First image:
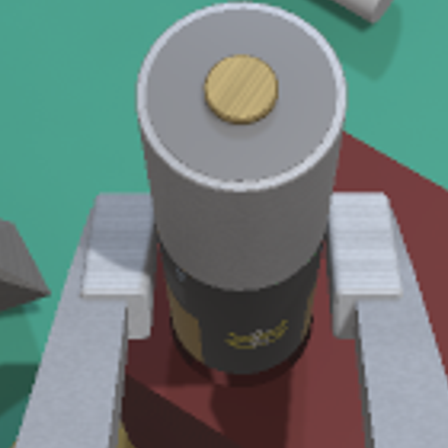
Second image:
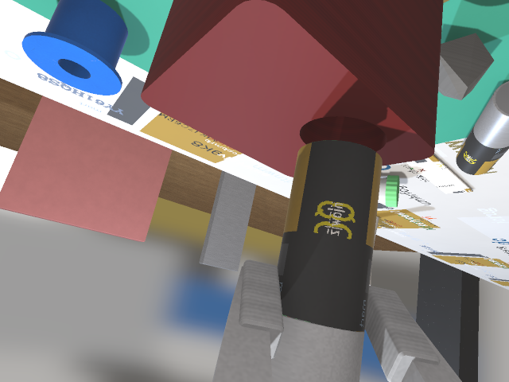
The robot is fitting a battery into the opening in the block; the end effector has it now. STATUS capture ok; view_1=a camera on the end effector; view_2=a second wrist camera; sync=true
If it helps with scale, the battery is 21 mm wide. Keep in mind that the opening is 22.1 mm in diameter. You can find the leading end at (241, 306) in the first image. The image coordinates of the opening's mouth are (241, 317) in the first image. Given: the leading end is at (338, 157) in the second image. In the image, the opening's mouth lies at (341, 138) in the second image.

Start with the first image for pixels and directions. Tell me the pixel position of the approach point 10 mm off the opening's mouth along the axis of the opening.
(241, 297)

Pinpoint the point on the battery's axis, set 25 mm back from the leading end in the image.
(241, 249)

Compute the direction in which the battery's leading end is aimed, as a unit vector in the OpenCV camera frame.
[0.00, 0.34, 0.94]

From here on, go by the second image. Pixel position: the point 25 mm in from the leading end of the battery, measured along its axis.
(324, 255)

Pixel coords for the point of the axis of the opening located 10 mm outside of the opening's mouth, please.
(336, 174)

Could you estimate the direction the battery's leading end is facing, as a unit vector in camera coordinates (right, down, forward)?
[0.20, -0.94, 0.27]

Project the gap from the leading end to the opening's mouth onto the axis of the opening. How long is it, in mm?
5 mm

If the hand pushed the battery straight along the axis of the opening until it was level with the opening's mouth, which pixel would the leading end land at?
(341, 138)

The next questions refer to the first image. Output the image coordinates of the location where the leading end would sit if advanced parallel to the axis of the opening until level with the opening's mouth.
(241, 317)

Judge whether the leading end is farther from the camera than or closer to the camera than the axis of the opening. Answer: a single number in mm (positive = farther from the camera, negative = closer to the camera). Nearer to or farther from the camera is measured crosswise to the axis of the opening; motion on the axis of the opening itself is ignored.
0

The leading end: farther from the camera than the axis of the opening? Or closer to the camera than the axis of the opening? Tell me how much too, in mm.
0 mm
